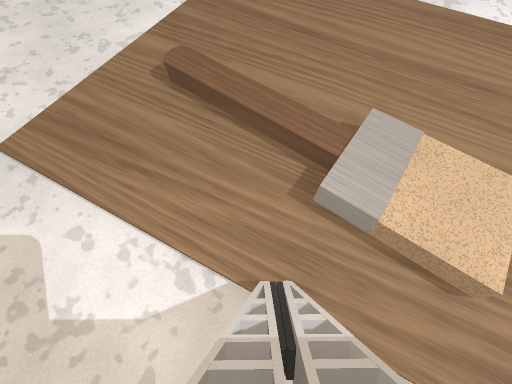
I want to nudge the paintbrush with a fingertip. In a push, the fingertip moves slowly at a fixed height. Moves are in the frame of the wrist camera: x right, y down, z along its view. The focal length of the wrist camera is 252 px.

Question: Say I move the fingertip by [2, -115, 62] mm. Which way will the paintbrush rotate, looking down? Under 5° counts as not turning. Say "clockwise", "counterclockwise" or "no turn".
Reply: clockwise
